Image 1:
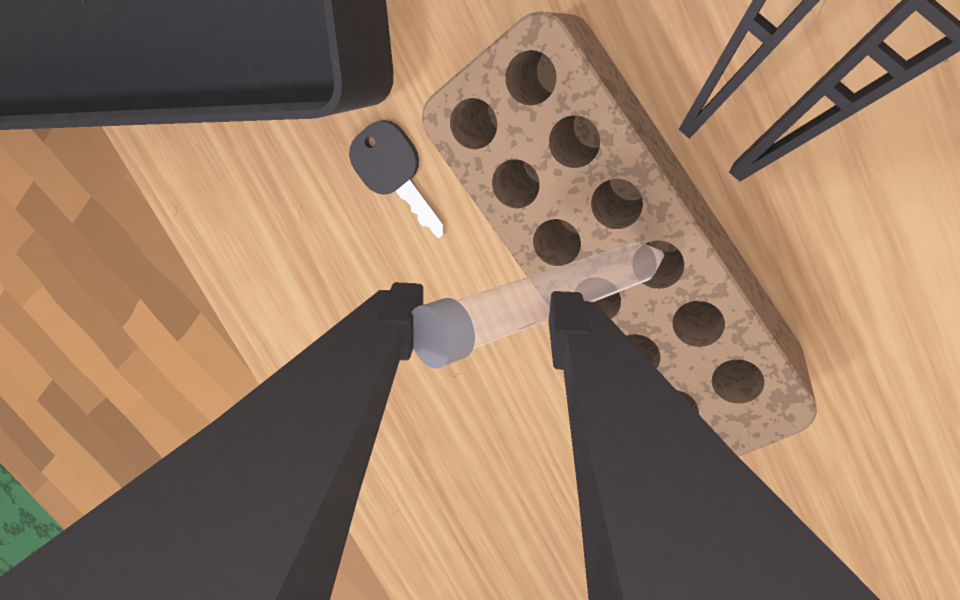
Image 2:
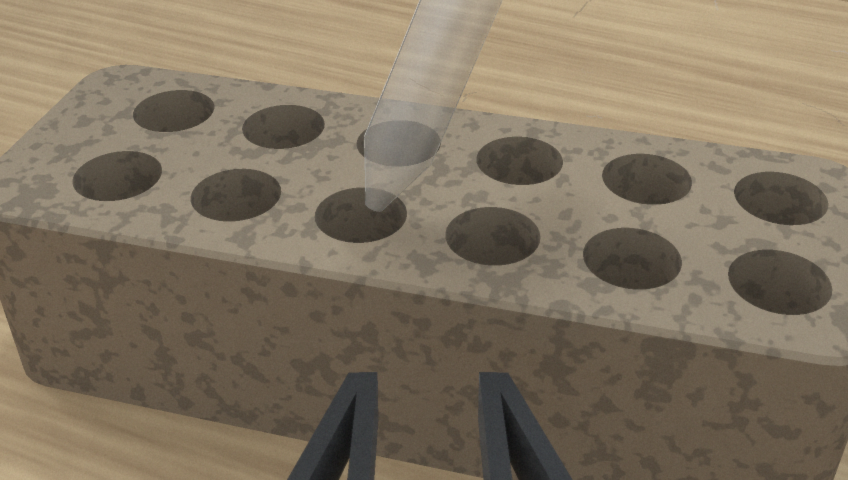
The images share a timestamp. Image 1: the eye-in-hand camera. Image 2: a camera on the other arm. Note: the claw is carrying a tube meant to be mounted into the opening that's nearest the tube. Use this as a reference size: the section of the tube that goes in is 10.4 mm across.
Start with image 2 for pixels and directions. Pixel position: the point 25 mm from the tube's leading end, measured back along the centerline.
(440, 48)

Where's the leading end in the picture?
(373, 207)

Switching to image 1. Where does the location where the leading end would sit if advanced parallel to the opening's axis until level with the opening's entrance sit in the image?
(660, 250)

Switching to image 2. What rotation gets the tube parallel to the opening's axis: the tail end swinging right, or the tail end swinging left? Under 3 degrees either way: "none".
left

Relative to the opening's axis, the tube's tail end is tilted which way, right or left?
right

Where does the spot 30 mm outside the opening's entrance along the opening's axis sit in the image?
(350, 32)

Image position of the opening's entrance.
(360, 214)

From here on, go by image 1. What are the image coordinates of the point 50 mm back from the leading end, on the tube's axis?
(531, 300)

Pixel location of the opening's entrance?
(658, 264)

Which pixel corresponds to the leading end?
(659, 254)

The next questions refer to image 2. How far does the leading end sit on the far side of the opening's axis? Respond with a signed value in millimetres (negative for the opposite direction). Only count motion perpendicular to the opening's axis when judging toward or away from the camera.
-4

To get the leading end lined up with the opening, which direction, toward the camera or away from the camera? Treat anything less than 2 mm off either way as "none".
away

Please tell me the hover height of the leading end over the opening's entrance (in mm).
4 mm

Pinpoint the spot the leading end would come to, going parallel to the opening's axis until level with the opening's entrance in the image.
(374, 228)

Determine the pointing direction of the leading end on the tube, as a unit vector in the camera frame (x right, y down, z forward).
[-0.38, 0.86, 0.34]

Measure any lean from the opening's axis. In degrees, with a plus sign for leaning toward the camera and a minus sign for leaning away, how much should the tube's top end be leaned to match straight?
+15°

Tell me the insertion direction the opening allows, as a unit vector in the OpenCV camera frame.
[0.01, 0.78, 0.62]
